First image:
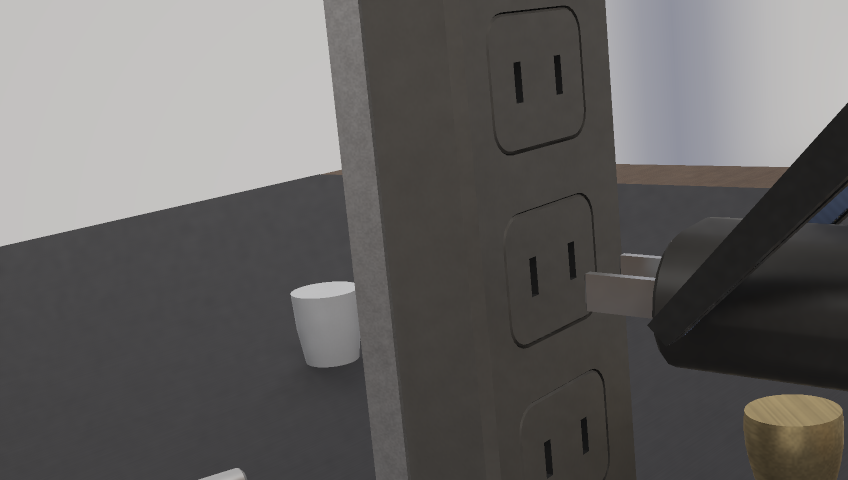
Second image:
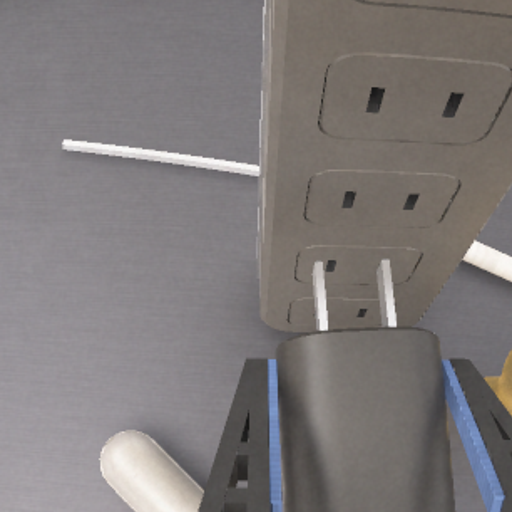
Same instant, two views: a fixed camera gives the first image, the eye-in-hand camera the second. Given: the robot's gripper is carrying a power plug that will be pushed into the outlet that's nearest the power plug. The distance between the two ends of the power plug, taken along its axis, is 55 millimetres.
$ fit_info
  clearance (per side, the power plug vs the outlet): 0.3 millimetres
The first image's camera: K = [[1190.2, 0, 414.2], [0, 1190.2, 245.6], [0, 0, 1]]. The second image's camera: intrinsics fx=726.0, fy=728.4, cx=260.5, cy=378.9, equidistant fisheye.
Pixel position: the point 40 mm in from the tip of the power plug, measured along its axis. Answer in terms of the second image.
[367, 475]
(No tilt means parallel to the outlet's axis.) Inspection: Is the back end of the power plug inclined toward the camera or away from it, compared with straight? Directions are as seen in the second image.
The back end is inclined 3° away from the camera.
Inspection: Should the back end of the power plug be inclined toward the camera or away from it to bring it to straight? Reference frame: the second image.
The back end should be inclined 3° toward the camera.
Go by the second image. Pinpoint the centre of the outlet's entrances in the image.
[380, 201]
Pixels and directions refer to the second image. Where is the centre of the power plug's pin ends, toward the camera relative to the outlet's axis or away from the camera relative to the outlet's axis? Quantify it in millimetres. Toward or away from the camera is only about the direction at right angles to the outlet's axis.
toward, 1 mm
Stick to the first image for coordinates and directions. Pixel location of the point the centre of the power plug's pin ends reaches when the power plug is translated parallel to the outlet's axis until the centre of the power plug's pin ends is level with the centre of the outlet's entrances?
[532, 275]
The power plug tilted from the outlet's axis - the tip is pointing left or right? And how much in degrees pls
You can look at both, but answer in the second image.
left, 3°
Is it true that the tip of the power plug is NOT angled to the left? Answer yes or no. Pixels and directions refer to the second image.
no
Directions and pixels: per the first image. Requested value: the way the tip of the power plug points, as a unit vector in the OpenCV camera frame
[-0.81, -0.07, 0.58]
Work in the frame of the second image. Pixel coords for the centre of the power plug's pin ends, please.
[350, 265]
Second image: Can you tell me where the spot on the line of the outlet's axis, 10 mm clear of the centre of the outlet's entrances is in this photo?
[383, 246]
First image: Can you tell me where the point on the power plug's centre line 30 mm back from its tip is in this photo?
[781, 299]
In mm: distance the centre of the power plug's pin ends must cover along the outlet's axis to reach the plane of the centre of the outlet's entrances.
14 mm
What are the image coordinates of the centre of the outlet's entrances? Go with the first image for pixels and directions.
[553, 268]
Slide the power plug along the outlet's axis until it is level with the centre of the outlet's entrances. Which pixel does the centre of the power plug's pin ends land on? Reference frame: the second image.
[346, 199]
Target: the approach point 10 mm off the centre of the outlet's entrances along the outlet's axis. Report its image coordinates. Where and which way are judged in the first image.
[602, 271]
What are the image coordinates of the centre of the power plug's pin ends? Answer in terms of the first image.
[604, 281]
